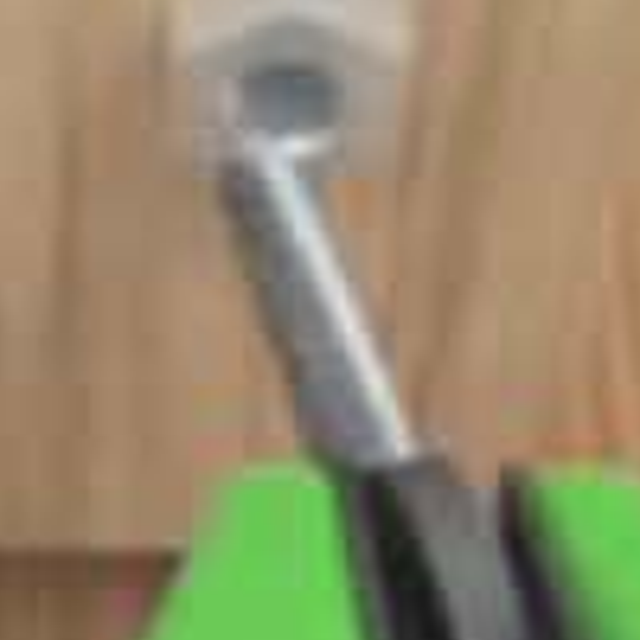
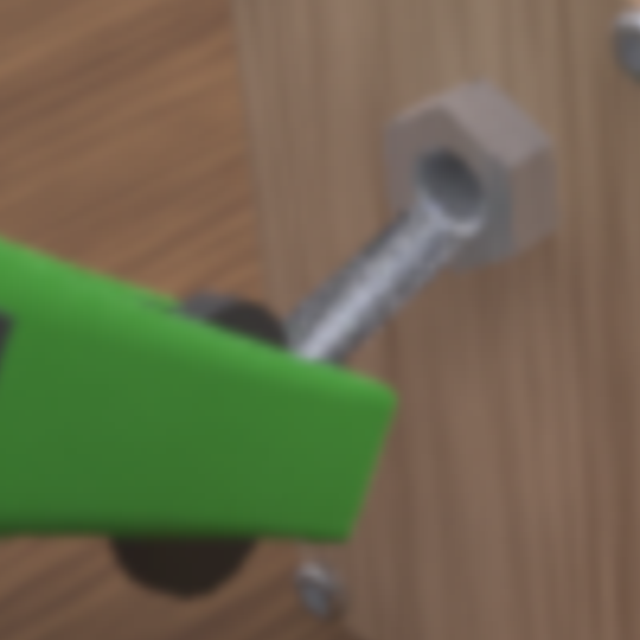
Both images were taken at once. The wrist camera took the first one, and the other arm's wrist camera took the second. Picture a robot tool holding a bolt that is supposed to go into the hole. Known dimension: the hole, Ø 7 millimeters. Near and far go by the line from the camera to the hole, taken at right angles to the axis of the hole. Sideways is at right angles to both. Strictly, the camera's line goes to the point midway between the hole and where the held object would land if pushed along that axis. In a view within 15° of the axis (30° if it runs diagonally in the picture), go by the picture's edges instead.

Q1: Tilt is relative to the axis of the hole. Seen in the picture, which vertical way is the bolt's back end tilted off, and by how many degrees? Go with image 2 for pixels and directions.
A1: Down, 7°
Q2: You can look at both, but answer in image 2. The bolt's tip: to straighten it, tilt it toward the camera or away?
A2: Toward, by 13°.
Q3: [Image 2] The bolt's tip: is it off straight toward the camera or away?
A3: Away, by 13°.
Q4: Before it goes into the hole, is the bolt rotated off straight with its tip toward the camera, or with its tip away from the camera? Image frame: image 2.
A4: It's rotated with its tip away from the camera.
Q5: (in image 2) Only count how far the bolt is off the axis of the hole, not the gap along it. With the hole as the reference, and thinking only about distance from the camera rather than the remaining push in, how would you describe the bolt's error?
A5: Further from the camera than the target
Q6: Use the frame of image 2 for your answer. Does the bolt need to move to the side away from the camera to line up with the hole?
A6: No
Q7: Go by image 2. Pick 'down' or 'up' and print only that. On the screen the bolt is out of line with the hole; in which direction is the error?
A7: down
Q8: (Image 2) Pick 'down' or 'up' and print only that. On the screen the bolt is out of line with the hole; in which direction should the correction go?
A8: up
